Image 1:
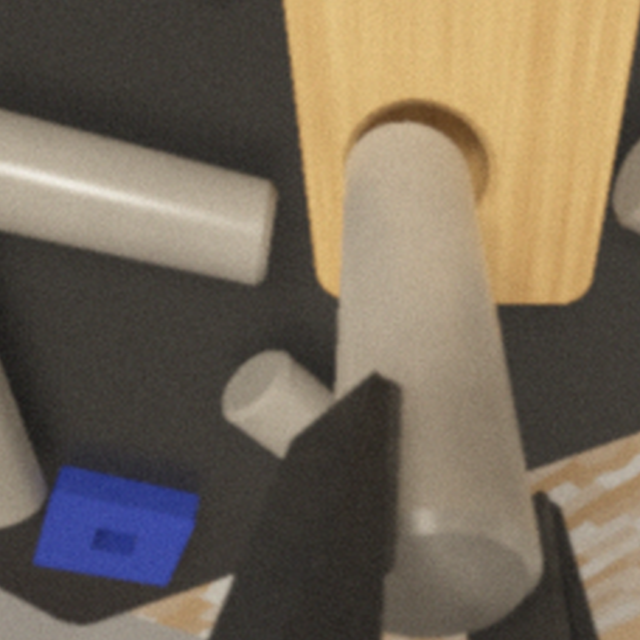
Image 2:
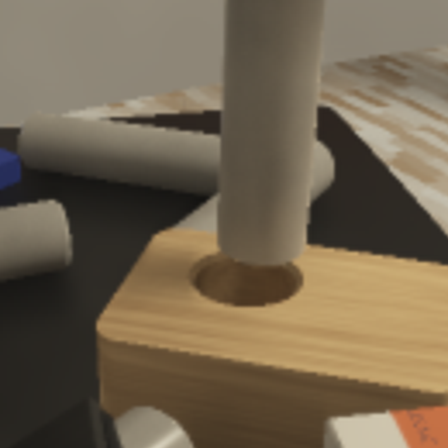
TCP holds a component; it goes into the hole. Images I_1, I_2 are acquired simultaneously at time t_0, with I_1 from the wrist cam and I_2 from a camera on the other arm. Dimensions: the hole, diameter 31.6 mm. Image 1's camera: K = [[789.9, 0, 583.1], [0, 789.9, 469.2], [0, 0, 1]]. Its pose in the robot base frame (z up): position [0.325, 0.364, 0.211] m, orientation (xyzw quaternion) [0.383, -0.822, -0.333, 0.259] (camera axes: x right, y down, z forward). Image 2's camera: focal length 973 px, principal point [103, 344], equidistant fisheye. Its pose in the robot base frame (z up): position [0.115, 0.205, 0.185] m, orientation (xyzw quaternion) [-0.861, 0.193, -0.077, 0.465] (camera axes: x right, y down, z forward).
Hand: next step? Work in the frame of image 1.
Move the component 3.1 mm right and 3.7 mm to the far side. Then slide it straight in.
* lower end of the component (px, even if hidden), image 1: [408, 180]
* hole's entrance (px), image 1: [422, 176]
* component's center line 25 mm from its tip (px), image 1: [413, 241]
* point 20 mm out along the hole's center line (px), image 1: [425, 223]
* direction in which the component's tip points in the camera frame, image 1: [-0.18, -0.72, 0.67]
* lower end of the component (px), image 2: [260, 248]
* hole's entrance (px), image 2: [246, 276]
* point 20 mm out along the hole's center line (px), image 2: [247, 218]
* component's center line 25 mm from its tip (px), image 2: [265, 173]
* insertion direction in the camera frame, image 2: [0.05, 0.83, 0.56]
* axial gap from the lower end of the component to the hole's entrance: 8.7 mm
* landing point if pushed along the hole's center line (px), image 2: [259, 273]
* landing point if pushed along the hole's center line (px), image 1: [407, 161]

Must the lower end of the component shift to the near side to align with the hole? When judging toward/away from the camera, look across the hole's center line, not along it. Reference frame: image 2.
yes
